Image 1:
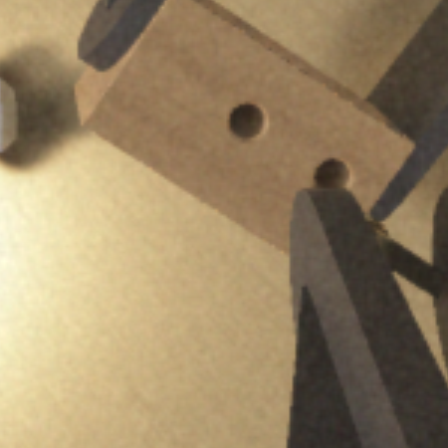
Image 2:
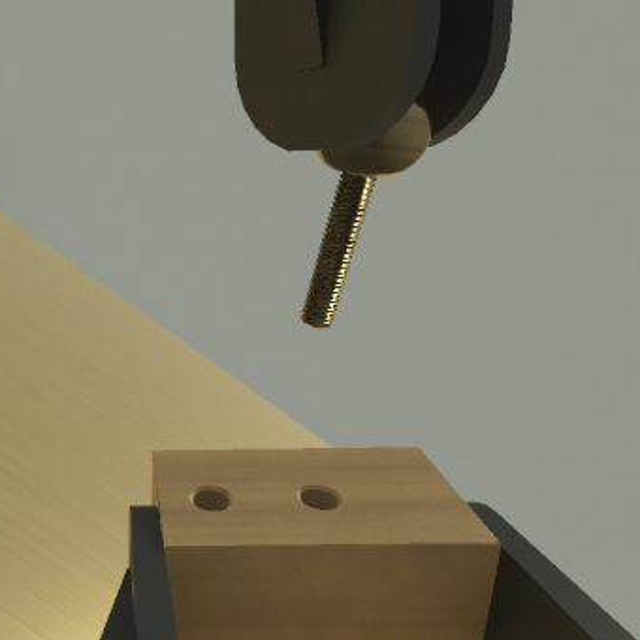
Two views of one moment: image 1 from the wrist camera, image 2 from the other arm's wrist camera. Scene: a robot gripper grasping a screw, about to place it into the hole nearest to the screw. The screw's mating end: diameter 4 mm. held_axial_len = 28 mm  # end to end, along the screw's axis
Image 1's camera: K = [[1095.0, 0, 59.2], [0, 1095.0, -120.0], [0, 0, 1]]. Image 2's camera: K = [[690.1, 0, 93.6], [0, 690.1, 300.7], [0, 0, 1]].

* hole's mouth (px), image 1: (247, 122)
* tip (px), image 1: (316, 203)
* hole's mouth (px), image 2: (319, 496)
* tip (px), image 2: (315, 321)
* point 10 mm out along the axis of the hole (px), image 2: (325, 431)
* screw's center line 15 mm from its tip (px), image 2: (348, 209)
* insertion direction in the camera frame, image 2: [0.02, 0.95, 0.31]
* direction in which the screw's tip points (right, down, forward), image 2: [-0.10, 0.88, 0.47]
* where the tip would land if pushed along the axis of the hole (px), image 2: (301, 498)
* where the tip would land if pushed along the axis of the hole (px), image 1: (264, 129)

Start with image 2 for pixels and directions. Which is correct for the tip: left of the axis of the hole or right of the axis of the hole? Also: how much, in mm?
2.3 mm left

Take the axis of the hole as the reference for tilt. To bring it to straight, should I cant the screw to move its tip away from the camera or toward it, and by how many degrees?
Tip toward the camera, 7°

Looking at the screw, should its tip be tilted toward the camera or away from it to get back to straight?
toward

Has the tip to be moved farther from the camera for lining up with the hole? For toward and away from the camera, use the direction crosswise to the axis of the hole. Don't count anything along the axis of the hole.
yes

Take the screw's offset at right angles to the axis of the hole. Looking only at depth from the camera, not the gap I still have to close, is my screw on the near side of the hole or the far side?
It's on the near side.

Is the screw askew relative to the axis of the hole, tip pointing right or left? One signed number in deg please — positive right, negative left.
-10
